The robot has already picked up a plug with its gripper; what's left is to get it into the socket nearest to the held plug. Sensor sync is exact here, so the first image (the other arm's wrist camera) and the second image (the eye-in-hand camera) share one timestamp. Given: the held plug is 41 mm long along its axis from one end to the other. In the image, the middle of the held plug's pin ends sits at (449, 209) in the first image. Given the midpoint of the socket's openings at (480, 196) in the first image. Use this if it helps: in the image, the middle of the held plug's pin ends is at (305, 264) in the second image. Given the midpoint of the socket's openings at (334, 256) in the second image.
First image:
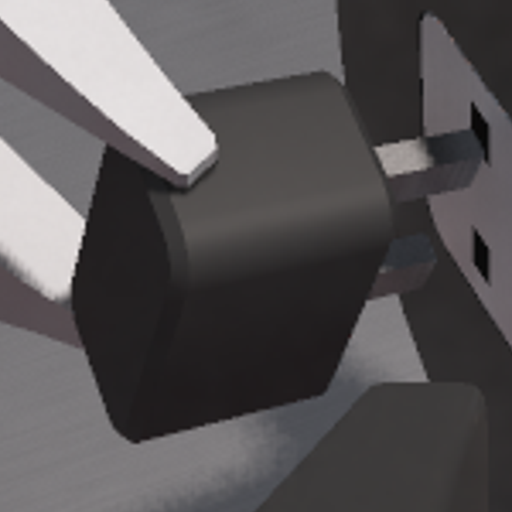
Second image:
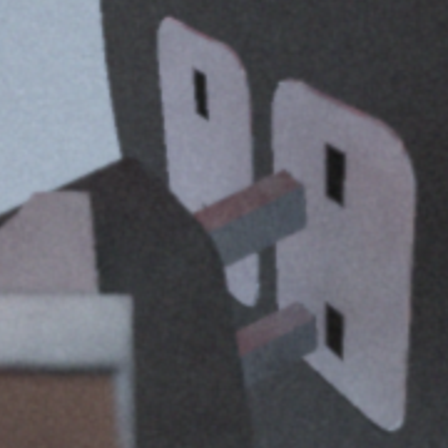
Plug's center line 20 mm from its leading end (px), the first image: (293, 244)
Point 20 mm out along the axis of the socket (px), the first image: (326, 256)
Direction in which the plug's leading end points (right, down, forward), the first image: [0.85, -0.15, 0.50]
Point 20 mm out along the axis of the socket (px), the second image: (192, 297)
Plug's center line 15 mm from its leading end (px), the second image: (202, 316)
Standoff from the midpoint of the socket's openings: 4.2 mm
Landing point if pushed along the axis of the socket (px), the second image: (333, 256)
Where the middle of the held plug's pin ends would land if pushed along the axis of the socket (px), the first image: (481, 197)
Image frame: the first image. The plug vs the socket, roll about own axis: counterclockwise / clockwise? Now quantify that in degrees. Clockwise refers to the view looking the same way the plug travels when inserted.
12.8 degrees clockwise
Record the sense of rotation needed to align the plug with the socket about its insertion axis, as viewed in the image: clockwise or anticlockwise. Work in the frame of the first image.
anticlockwise
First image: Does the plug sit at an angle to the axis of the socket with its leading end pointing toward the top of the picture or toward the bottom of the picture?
Down
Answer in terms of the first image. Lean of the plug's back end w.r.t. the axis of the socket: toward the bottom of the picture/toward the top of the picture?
Up
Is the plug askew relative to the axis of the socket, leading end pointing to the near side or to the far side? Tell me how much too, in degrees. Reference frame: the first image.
8.4 degrees to the far side
